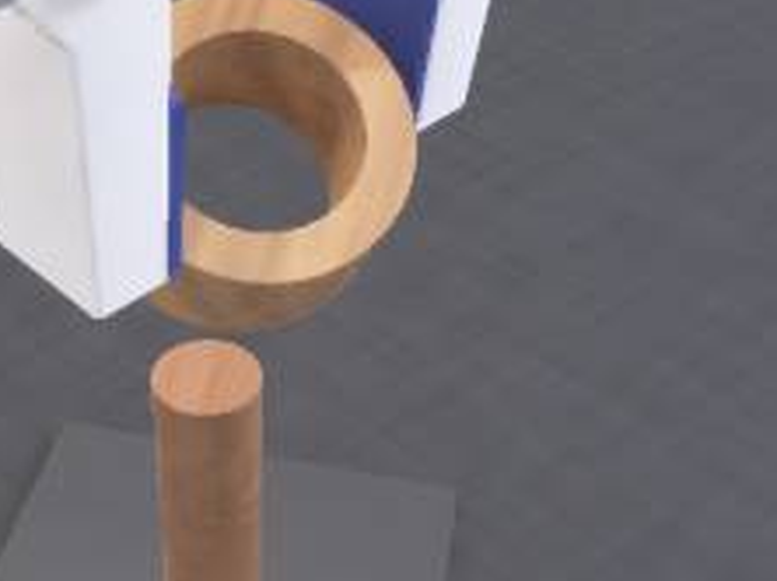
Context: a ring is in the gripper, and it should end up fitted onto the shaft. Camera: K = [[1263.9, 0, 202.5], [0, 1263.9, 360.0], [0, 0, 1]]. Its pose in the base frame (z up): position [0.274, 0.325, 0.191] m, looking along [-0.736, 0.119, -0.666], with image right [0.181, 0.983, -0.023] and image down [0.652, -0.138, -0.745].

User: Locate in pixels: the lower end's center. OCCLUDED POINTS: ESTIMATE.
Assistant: (232, 194)
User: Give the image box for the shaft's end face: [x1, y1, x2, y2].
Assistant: [151, 340, 262, 415]
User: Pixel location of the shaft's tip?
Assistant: (206, 376)
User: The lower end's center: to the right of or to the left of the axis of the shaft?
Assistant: right
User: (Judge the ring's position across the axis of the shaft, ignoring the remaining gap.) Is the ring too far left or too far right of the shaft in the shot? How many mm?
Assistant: Right, 4.0 mm
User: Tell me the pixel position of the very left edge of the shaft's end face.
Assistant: (151, 377)
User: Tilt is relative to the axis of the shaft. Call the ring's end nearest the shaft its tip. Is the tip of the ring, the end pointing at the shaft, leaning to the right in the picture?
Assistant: No
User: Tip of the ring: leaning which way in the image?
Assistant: Left
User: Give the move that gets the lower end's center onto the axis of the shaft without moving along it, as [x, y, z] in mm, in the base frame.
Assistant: [-8.6, -2.5, 0.0]
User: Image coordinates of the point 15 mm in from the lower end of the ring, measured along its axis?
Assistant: (254, 140)
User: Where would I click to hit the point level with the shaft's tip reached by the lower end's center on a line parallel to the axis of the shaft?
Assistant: (234, 414)
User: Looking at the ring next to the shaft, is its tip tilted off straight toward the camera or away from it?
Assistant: Its tip is tilted off away from the camera.
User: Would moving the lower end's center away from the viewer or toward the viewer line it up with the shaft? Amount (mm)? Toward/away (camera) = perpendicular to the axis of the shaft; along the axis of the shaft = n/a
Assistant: away, 8.1 mm
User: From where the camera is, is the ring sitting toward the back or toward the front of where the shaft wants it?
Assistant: front
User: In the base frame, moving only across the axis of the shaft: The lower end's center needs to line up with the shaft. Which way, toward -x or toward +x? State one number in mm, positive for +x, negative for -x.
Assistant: -8.6
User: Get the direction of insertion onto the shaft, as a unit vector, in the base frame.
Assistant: [0.00, 0.00, -1.00]
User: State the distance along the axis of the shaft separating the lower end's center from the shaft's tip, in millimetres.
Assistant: 37.7 mm
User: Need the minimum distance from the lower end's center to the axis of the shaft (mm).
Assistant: 9.0 mm
